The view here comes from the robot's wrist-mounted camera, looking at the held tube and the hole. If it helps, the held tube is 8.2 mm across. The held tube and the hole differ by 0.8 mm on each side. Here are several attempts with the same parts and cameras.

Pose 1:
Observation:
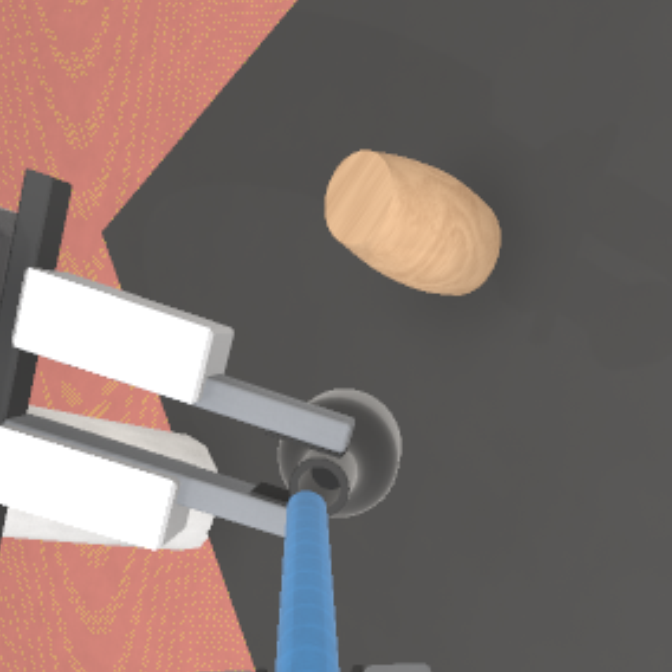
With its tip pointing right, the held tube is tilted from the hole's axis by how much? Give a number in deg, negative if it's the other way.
-6
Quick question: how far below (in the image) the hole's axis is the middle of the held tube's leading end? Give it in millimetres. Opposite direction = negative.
0
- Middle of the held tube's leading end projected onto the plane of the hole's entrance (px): (320, 488)

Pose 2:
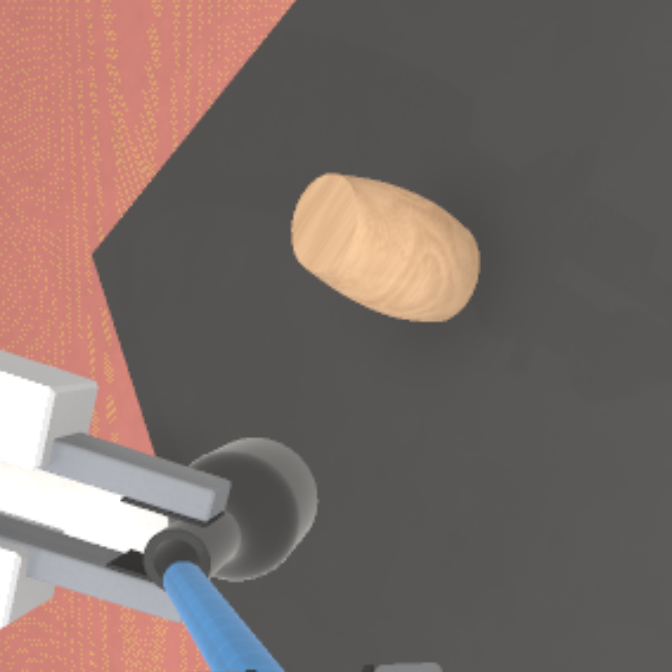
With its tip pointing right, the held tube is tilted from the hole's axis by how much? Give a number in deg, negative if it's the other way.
-21
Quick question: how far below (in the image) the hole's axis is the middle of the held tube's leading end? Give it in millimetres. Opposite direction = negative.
2
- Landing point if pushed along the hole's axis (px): (192, 573)

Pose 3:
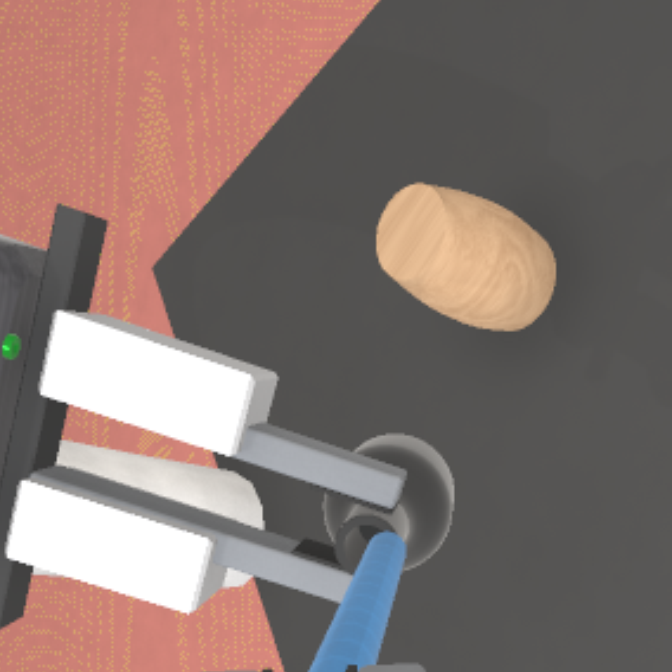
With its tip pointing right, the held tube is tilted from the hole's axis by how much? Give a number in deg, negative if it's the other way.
0
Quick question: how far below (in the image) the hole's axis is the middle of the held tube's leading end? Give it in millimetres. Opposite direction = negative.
0
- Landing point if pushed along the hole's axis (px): (387, 548)

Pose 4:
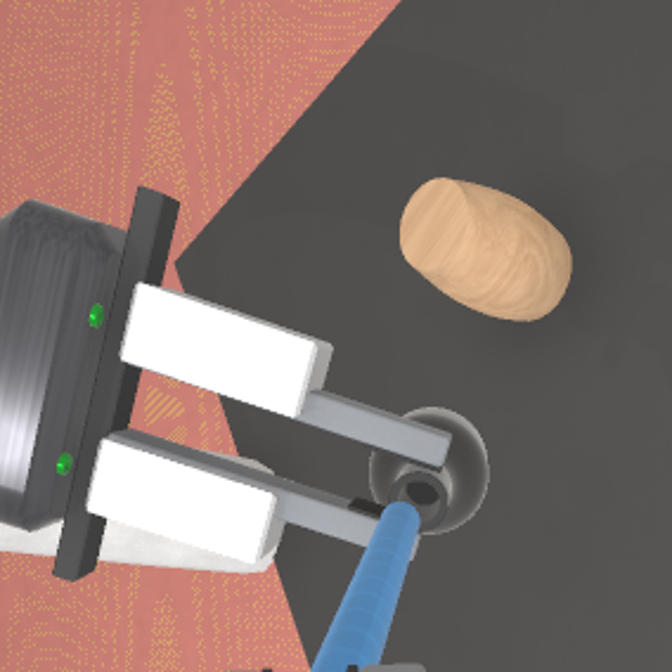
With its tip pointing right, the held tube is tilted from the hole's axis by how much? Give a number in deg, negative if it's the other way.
1
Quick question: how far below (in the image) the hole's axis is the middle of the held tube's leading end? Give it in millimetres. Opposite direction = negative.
0
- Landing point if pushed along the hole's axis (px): (407, 504)

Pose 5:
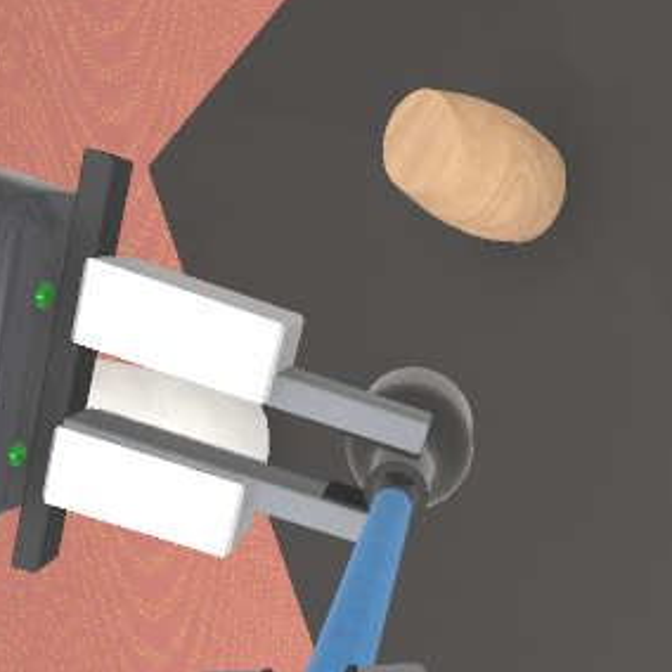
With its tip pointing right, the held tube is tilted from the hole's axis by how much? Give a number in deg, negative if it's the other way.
0
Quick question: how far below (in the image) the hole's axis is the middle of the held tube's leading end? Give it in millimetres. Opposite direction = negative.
0
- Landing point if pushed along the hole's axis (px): (395, 494)

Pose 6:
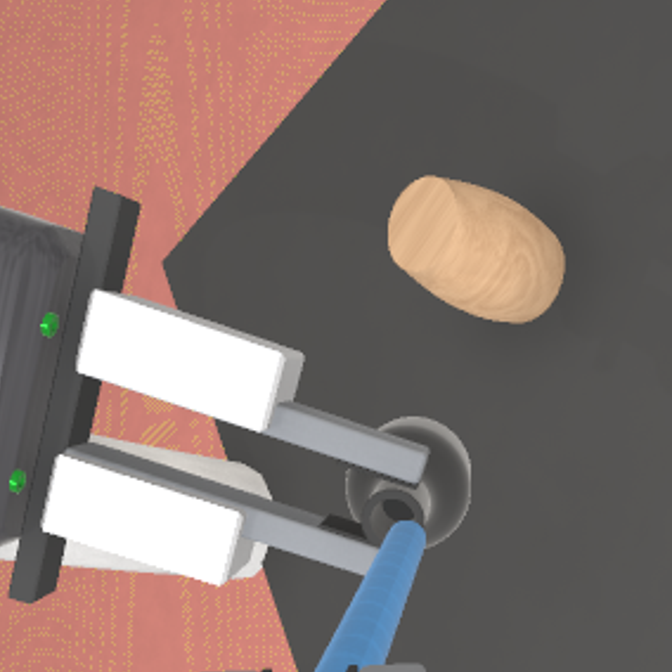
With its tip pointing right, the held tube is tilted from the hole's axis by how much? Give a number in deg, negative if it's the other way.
2
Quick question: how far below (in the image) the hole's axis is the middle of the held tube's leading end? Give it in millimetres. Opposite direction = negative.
2
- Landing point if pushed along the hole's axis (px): (409, 530)

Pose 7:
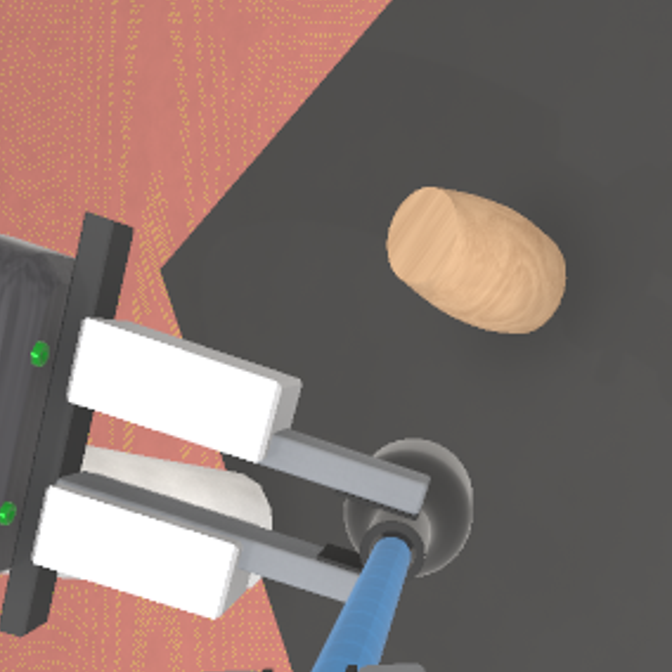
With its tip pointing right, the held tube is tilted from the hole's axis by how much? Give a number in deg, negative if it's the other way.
0
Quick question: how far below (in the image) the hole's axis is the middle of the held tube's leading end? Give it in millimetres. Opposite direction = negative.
0
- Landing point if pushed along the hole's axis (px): (392, 553)

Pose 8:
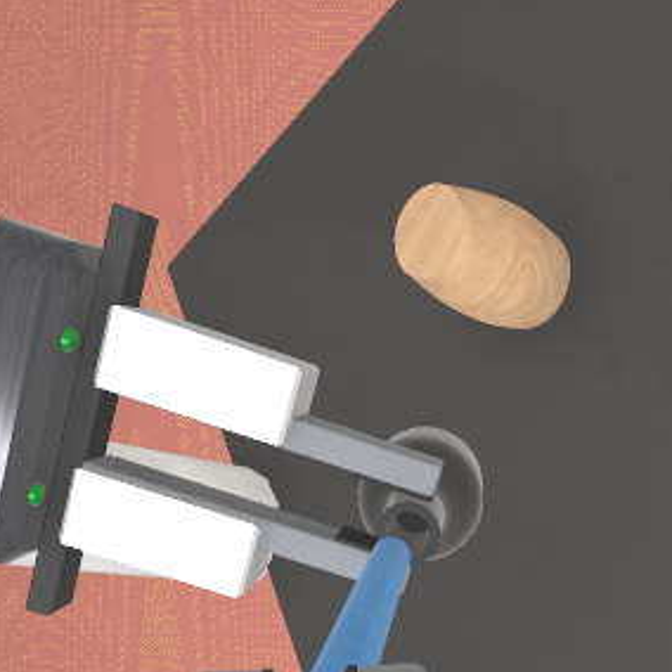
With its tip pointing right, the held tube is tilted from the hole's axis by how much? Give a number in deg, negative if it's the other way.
0
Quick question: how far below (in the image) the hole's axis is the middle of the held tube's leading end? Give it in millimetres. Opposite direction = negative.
3
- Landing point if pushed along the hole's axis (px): (395, 546)
